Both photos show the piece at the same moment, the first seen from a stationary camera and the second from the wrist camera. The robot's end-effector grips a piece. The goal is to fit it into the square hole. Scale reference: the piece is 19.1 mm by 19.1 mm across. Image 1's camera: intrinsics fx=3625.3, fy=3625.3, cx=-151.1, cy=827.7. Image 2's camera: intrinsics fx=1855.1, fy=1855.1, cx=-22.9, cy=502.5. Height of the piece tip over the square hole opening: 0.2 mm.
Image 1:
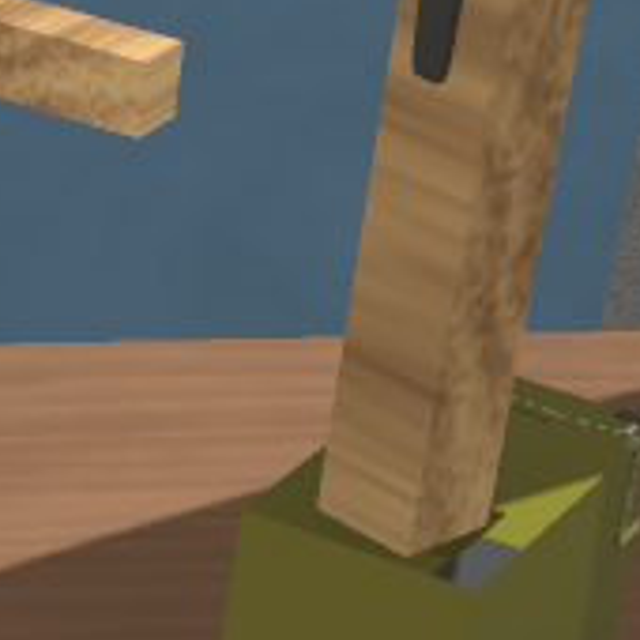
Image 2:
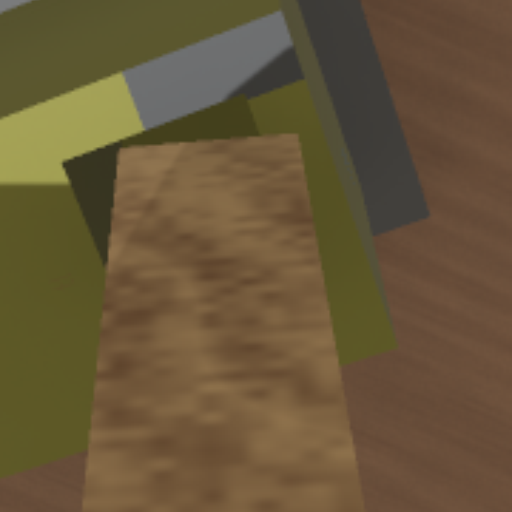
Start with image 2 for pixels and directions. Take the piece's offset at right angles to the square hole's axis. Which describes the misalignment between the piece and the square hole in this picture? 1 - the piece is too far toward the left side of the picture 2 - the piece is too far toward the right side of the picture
2

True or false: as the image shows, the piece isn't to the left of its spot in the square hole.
True

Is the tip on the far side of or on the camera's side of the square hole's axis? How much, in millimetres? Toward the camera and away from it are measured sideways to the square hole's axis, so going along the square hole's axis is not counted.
1.1 mm to the far side

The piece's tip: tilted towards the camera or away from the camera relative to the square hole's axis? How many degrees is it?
0.2 deg away

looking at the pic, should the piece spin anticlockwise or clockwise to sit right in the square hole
anticlockwise

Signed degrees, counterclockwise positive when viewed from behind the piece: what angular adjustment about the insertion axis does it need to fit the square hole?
+16.3

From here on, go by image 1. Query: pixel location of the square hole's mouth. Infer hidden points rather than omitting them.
[419, 516]

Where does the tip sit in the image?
[401, 517]

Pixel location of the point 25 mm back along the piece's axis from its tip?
[426, 374]

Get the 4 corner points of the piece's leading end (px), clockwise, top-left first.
[316, 508], [396, 478], [486, 525], [406, 557]

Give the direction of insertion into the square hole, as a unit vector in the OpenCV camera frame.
[-0.08, 0.84, 0.54]

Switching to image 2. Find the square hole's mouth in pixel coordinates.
[185, 215]

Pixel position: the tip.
[213, 224]

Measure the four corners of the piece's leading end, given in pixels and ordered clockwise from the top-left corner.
[119, 148], [297, 132], [304, 299], [132, 311]

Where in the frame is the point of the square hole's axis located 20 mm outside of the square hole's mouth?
[183, 282]

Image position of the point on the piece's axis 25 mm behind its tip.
[216, 311]

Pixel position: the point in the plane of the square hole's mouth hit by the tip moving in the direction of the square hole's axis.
[212, 224]

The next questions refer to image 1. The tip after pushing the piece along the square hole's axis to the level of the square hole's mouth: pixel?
[401, 518]
